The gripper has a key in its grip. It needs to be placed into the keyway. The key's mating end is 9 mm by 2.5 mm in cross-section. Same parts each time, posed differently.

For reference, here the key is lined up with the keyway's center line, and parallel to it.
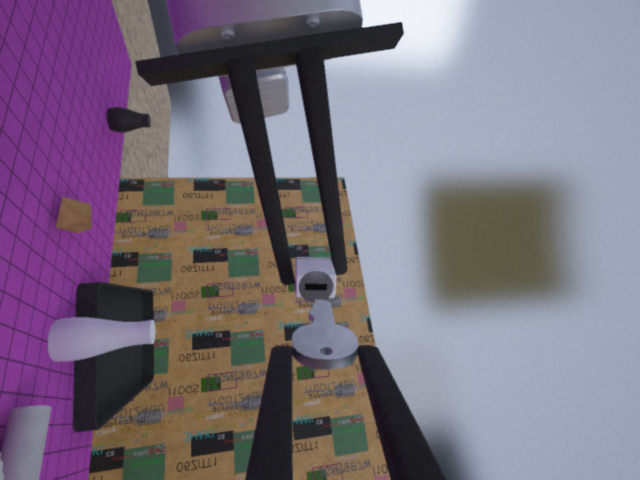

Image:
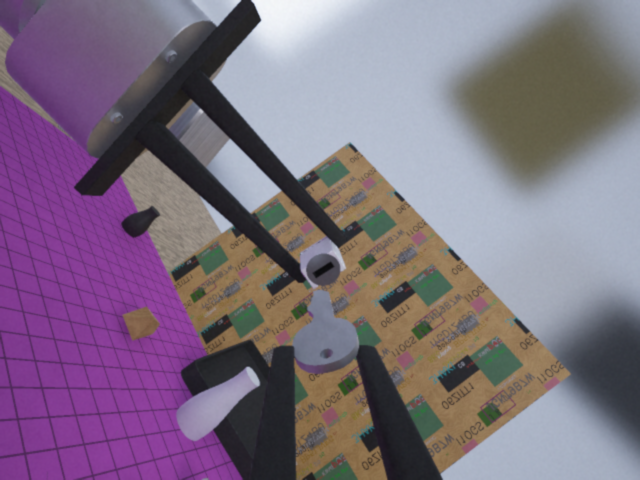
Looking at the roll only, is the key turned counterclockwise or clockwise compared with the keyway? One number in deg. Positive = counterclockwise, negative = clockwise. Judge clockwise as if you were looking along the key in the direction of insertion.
-19

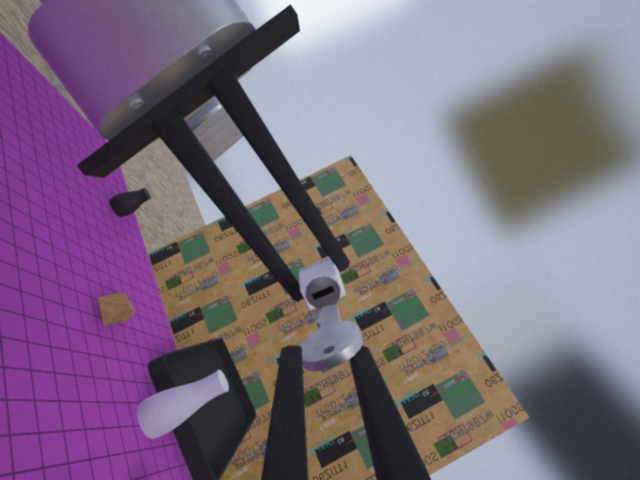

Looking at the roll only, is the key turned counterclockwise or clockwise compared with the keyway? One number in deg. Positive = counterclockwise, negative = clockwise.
0

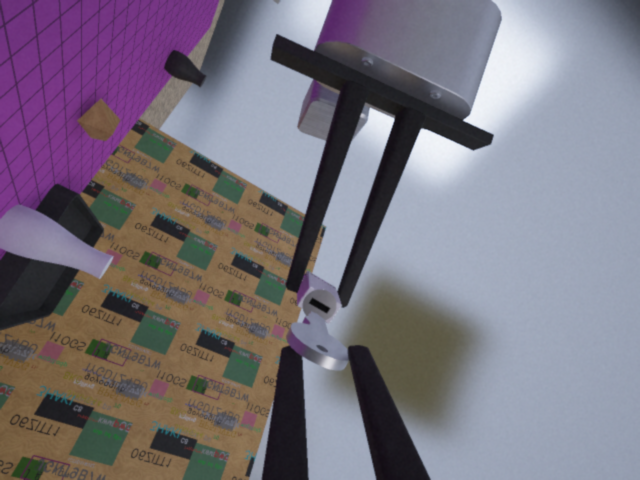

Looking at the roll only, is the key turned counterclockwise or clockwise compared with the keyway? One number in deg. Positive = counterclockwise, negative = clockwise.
+6

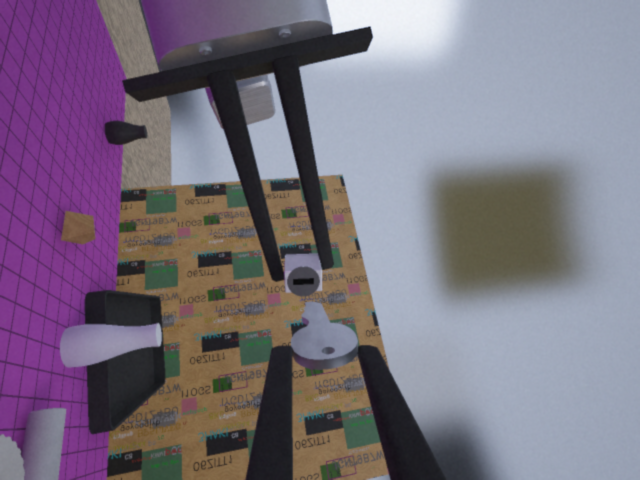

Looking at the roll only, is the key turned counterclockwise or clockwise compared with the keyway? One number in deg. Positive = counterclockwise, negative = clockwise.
+3
